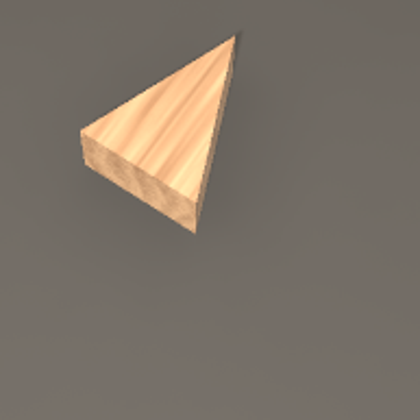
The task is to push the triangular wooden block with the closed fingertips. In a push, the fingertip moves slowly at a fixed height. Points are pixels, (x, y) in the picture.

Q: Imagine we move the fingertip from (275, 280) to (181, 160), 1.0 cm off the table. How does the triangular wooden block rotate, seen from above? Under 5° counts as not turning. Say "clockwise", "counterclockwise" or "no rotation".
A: clockwise
